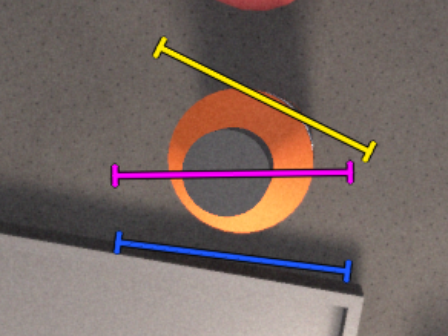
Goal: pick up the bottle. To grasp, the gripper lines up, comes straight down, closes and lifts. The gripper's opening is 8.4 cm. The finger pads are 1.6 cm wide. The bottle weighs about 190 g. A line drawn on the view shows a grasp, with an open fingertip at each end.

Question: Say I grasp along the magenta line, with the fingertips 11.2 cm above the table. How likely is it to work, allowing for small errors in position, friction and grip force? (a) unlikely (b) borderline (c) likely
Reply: c
